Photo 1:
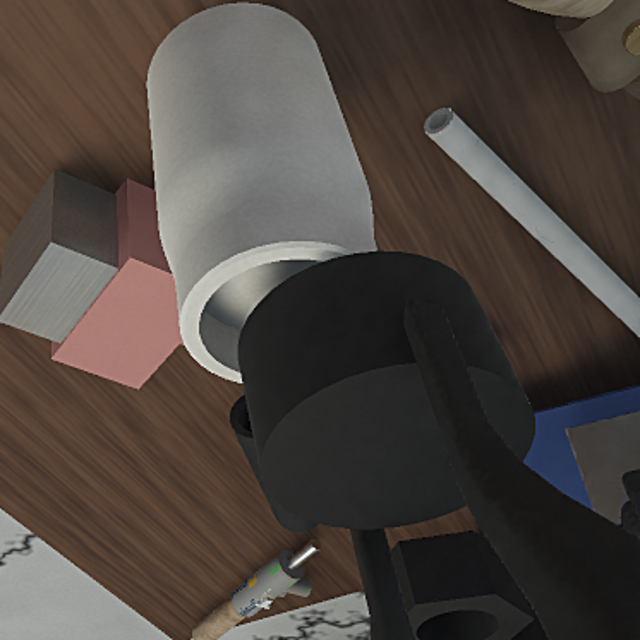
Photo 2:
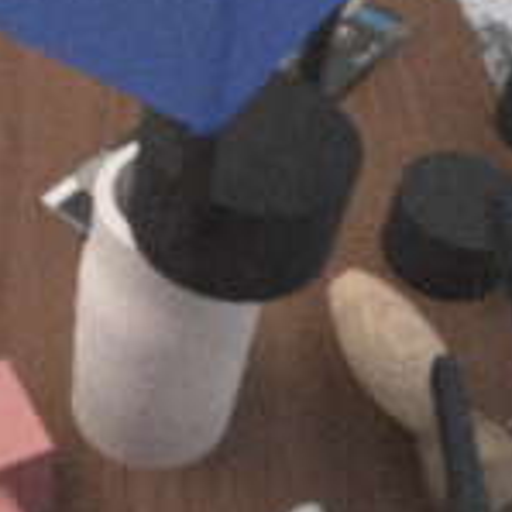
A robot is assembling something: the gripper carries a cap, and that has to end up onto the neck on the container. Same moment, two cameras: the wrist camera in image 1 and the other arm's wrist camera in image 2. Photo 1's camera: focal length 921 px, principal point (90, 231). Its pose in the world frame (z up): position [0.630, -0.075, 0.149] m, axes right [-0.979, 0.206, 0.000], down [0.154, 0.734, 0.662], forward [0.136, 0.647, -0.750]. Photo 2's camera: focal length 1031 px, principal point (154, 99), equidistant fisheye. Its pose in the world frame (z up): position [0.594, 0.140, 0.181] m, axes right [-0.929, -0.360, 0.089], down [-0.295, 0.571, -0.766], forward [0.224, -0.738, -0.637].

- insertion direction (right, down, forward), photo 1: [0.00, -0.66, 0.75]
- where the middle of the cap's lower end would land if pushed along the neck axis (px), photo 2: (229, 229)
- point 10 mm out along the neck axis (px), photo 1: (298, 378)
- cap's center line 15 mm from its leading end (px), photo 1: (386, 425)
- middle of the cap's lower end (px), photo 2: (230, 224)
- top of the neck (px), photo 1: (285, 322)
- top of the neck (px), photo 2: (184, 193)
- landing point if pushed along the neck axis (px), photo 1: (355, 333)
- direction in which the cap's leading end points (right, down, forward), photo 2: [-0.13, 0.77, 0.63]
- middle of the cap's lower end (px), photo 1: (356, 339)
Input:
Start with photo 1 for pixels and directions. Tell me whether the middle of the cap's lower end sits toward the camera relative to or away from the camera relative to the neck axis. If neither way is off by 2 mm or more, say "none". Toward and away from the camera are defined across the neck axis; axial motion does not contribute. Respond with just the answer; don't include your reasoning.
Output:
away
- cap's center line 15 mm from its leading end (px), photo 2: (248, 155)
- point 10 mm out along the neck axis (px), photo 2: (191, 149)
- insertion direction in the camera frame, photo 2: [-0.09, 0.77, 0.64]
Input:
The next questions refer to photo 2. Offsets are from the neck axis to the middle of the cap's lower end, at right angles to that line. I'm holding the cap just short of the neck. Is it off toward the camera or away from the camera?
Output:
It's off toward the camera.
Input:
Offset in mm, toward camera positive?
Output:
6.2 mm
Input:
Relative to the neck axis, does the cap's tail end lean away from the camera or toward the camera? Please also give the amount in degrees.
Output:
away, 1 degree
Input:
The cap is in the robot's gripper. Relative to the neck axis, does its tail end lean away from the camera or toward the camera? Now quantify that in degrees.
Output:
away, 1 degree
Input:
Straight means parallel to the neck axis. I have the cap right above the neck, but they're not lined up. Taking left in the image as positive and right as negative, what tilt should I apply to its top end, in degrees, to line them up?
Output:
2°
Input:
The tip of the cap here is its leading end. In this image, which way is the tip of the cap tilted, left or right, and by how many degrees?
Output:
Left, 2 degrees
